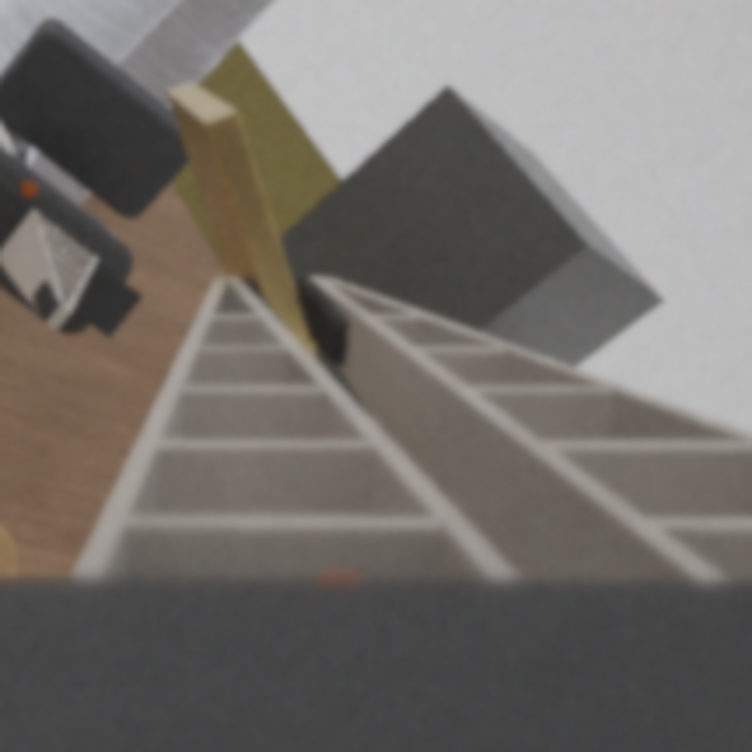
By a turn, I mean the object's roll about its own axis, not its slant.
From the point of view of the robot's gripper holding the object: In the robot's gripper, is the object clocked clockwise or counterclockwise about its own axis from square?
counterclockwise

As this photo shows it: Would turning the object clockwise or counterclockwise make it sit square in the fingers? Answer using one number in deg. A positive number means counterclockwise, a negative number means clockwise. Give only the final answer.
-20.0

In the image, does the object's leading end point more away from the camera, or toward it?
away

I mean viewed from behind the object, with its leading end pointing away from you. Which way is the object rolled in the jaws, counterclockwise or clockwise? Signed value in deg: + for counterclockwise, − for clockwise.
+20.0
